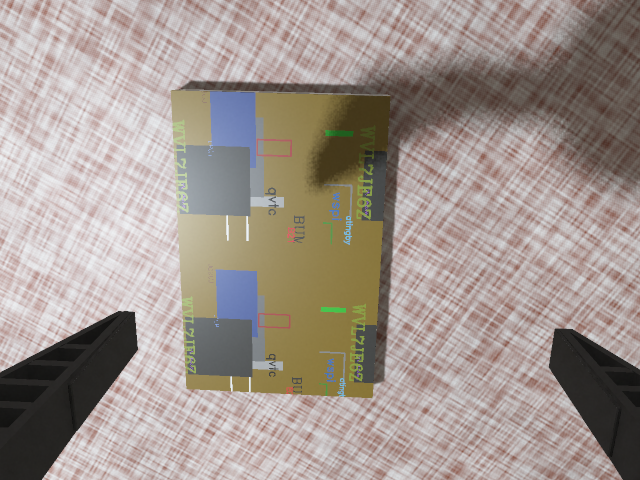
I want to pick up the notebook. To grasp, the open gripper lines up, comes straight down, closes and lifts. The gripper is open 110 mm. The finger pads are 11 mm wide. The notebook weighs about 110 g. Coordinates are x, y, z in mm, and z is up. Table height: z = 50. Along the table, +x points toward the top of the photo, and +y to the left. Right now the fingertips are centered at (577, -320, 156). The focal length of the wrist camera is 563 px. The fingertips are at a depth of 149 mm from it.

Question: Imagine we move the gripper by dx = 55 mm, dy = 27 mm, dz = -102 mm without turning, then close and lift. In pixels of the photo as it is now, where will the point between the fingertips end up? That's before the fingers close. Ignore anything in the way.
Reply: (281, 103)

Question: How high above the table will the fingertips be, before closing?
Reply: 4 mm

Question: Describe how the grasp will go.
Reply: It's held firmly, and lifts cleanly.

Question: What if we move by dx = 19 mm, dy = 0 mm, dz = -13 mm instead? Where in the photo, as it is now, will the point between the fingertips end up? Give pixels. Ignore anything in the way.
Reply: (342, 257)

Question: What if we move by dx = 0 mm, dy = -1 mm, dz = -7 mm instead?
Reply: (346, 328)

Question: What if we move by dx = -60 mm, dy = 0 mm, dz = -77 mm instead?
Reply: (342, 383)

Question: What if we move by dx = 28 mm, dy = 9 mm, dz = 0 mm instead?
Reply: (305, 239)

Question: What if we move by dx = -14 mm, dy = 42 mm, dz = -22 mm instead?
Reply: (208, 343)

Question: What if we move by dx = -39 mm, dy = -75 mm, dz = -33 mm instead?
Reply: (566, 402)

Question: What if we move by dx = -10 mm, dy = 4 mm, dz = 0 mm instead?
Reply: (324, 370)

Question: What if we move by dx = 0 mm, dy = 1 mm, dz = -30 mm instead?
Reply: (338, 294)
